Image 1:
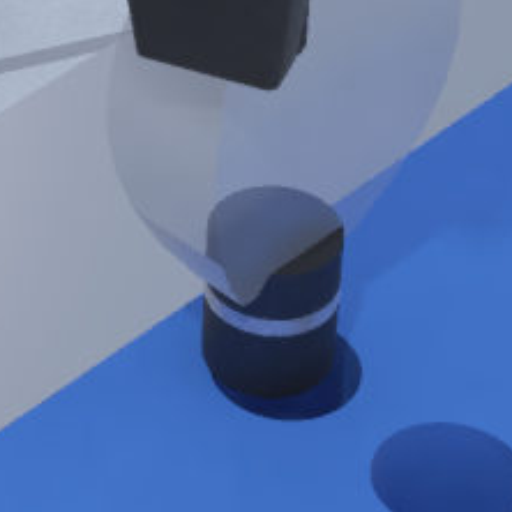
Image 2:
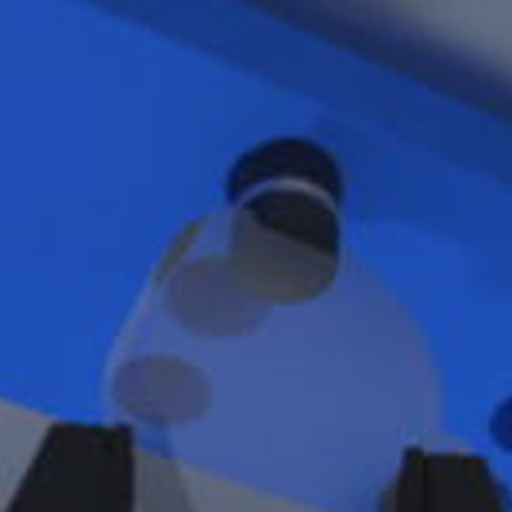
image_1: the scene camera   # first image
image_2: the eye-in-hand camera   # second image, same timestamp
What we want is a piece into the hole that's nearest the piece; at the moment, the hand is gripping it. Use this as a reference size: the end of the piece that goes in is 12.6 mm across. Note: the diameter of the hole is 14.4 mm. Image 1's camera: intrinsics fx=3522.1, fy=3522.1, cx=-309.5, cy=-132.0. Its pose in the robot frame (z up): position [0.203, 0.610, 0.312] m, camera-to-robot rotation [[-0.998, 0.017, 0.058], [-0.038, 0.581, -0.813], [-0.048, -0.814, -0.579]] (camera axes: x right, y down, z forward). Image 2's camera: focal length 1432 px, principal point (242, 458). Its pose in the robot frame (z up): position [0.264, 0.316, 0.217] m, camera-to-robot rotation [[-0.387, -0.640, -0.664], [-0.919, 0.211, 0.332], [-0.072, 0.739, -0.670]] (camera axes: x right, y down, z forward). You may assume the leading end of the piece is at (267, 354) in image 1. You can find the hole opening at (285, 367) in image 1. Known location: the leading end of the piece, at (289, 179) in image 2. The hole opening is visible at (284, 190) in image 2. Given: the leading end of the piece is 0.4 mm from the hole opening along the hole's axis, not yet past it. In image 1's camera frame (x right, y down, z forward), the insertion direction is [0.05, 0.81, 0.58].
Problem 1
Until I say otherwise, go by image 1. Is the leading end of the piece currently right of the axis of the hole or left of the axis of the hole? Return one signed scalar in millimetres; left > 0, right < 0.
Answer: 1.8
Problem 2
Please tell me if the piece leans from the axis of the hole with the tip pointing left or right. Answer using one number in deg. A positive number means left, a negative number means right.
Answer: 0
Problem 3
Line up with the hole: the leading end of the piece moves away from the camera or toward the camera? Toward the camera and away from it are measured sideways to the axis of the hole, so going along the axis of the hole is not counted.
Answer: Toward
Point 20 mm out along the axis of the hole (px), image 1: (296, 208)
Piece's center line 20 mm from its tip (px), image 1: (277, 195)
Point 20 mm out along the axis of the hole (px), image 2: (274, 298)
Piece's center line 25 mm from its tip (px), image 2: (278, 317)
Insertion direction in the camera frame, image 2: [0.07, -0.74, 0.67]
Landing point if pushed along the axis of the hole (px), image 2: (290, 177)
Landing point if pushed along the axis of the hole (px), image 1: (267, 357)
